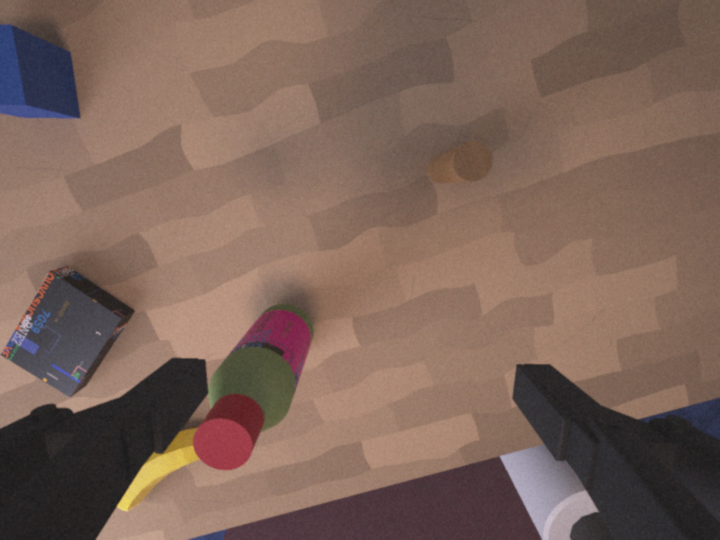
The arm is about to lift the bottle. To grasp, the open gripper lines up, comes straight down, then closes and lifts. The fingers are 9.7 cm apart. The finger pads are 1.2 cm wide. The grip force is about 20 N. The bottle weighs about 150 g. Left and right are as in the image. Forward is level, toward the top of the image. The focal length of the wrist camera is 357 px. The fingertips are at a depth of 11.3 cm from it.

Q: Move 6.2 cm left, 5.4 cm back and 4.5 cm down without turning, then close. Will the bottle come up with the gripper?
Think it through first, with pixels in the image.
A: Open fingertips: (128, 428) and (332, 432)
Their height above the table: 13.2 cm
Way in: clear.
The fingers overlap it by 0.4 cm from their tips.
Width at the pads: 2.7 cm
Once gripped, the pads press on it head-on.
Weight: about 150 g
Center of mass: (266, 364), 0.5 cm horizontally from the middle of where it's gripped
The pads can hold that.
Answer: Yes
